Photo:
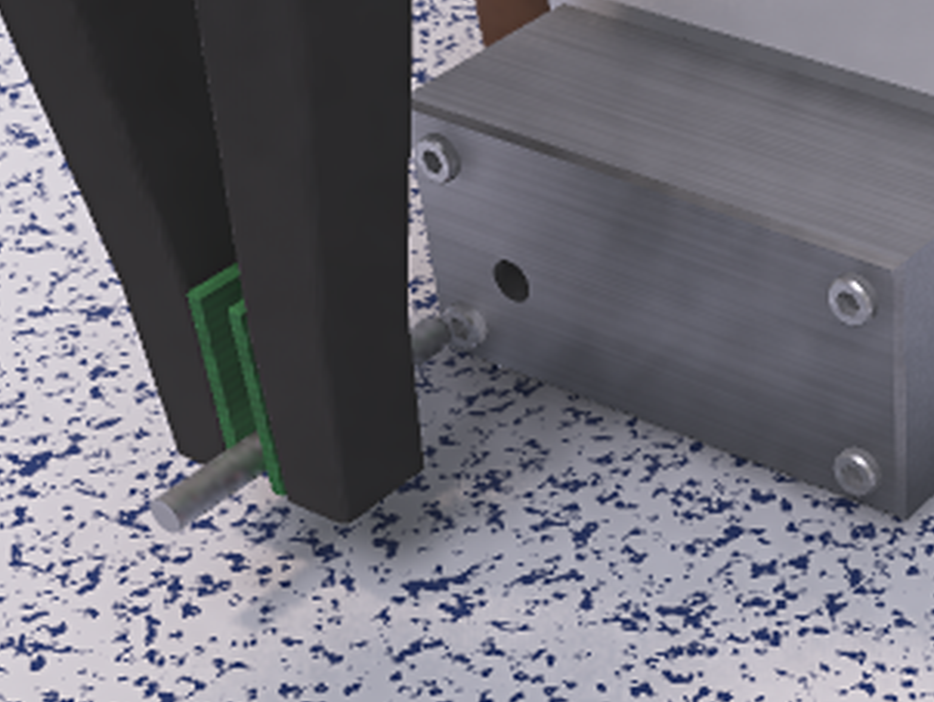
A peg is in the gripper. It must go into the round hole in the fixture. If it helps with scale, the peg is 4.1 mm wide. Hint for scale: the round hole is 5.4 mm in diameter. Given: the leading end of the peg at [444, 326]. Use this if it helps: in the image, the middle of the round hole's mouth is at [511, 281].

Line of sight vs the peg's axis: 53°
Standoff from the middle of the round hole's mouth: 12 mm
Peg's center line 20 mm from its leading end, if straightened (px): [322, 409]
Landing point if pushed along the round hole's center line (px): [510, 281]
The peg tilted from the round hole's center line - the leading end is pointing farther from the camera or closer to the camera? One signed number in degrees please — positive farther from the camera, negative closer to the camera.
0
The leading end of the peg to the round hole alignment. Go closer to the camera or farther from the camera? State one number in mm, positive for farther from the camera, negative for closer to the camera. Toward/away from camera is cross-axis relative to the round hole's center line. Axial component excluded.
0
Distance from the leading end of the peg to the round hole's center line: 0 mm
